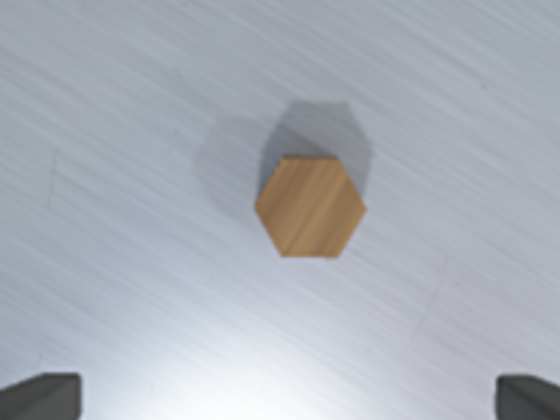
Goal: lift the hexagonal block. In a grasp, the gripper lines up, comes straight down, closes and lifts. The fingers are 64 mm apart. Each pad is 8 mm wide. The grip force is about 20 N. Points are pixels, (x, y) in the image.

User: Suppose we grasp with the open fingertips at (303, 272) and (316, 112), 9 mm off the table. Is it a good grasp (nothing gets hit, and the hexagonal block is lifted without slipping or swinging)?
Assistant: Yes.
